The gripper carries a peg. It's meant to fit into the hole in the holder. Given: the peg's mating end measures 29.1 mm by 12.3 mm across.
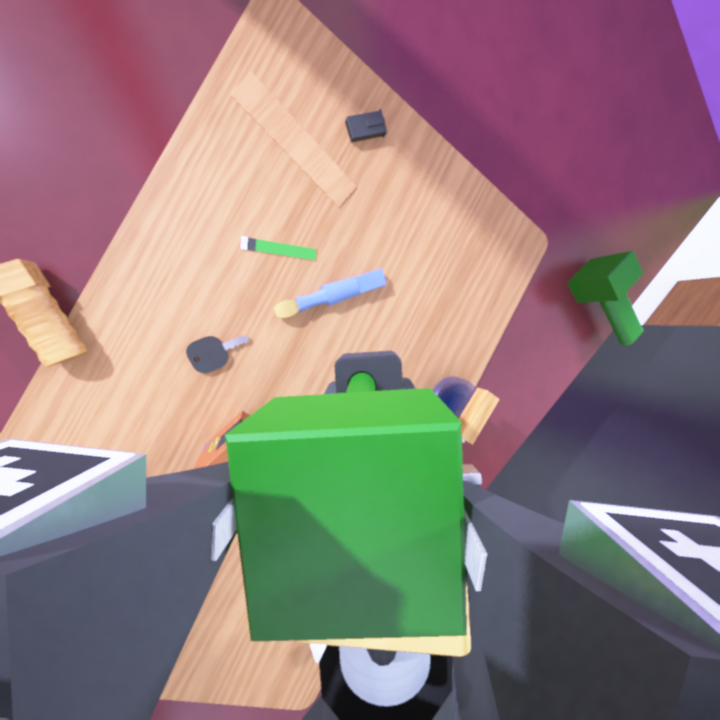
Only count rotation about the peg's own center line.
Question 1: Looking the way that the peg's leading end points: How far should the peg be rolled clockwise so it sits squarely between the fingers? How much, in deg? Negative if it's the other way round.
9

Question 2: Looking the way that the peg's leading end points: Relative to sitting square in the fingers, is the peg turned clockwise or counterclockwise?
Counterclockwise

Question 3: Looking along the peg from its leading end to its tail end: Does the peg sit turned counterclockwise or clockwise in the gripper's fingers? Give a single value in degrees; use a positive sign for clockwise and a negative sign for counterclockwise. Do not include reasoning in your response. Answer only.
9

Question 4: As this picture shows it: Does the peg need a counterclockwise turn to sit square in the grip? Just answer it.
No
